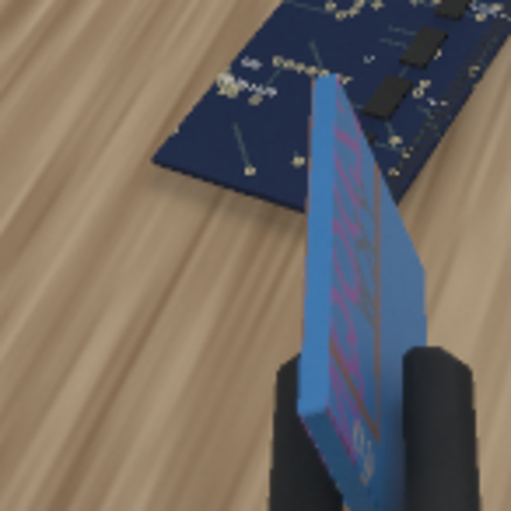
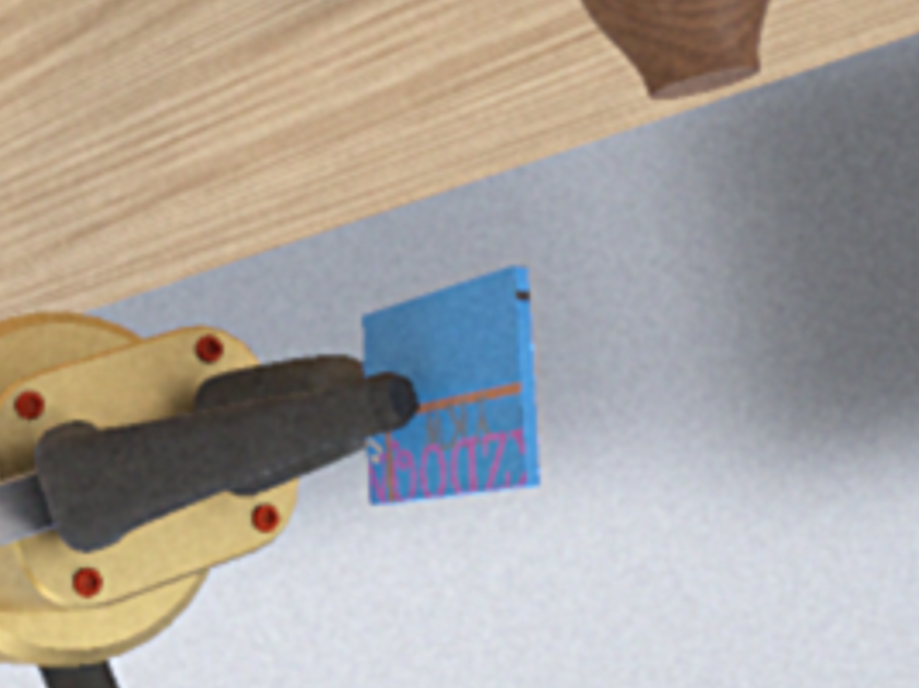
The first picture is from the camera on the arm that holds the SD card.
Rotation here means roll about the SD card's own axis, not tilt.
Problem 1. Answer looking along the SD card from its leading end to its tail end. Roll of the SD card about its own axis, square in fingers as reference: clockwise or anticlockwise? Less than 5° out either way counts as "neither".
clockwise

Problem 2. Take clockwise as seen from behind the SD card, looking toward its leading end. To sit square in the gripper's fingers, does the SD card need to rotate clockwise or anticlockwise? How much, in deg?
18° clockwise

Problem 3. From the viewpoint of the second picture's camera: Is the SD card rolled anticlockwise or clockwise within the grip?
clockwise
